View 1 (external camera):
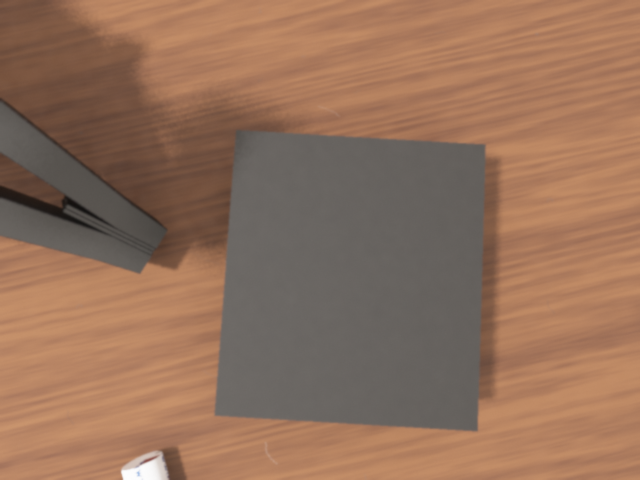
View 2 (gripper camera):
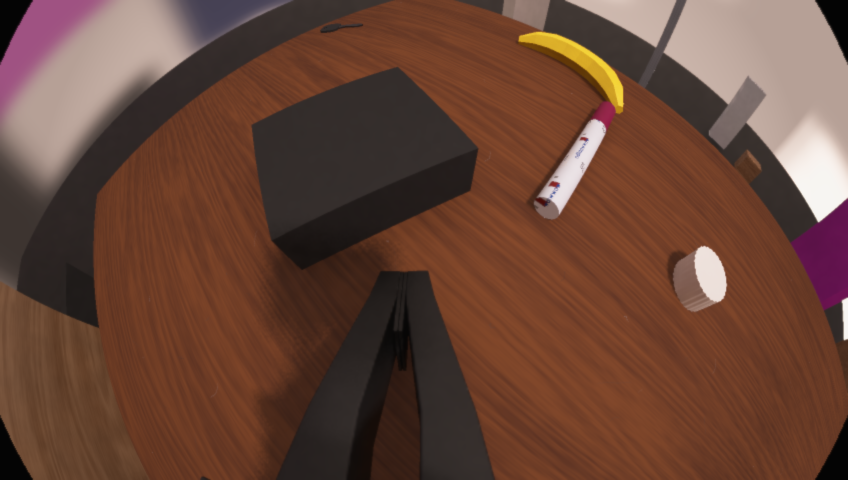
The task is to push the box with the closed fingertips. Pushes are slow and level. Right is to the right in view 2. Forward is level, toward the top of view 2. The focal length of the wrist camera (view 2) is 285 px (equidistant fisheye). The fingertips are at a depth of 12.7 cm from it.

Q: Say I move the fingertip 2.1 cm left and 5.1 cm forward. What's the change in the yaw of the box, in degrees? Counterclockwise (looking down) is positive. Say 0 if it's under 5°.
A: 0
